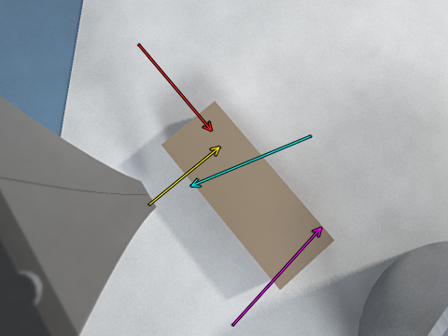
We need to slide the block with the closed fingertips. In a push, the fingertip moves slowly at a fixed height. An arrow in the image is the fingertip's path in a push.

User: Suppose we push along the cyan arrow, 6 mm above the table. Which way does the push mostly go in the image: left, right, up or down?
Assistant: left

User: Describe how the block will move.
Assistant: It slides, and turns counterclockwise by about 35° (seen from above).
